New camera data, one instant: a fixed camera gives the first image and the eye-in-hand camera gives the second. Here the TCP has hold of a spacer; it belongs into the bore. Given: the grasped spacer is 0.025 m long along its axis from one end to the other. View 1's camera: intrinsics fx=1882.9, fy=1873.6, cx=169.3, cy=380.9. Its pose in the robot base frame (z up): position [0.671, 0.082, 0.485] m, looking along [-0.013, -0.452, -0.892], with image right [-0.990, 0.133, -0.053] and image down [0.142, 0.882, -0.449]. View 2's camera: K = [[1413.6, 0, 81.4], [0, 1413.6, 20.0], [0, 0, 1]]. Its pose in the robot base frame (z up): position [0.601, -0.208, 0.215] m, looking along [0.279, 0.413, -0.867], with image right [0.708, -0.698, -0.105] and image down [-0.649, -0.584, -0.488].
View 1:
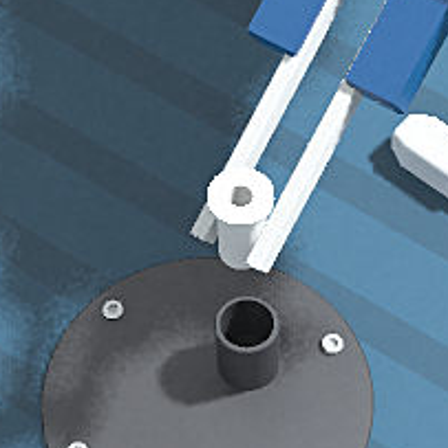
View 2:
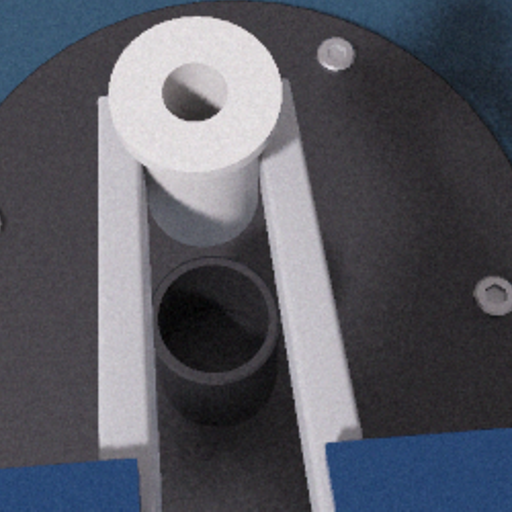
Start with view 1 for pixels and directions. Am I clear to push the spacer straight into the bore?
Yes. It's lined up and straight, so guide it straight in.

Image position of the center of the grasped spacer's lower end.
(242, 248)

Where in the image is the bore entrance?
(246, 323)

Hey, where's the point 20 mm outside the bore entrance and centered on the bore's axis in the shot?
(245, 288)

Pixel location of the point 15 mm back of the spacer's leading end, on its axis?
(241, 218)

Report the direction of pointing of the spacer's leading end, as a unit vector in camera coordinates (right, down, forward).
[0.05, 0.45, 0.89]

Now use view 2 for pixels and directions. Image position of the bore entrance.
(213, 318)

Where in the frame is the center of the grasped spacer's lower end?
(202, 194)

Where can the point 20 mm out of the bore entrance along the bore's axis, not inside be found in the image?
(209, 268)

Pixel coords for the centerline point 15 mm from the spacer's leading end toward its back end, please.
(198, 138)

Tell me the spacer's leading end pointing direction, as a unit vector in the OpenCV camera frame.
[0.10, 0.49, 0.87]

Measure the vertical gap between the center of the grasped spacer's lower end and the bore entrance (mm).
42

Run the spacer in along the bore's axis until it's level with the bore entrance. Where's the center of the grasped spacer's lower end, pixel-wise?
(212, 311)

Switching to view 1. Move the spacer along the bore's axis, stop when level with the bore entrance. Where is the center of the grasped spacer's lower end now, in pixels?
(245, 326)

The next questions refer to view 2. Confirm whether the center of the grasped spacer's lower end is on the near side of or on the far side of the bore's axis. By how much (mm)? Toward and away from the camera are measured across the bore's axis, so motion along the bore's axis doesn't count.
1 mm to the far side

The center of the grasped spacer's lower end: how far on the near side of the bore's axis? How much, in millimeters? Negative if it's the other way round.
-1
